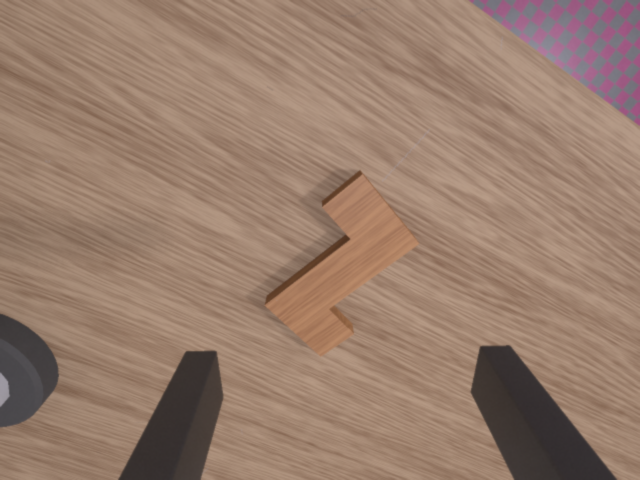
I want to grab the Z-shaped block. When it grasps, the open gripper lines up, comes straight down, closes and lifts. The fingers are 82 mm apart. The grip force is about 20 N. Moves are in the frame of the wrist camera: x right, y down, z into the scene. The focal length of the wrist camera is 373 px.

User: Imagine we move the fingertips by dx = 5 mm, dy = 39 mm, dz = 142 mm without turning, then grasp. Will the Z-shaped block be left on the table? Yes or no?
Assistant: Yes

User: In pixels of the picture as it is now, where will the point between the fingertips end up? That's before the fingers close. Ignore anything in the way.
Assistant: [340, 356]

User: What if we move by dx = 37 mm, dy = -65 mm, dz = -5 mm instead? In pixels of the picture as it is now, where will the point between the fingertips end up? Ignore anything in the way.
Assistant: [468, 168]

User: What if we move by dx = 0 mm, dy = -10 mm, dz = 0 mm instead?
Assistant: [348, 341]

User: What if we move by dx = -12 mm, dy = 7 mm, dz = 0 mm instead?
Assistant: [311, 393]
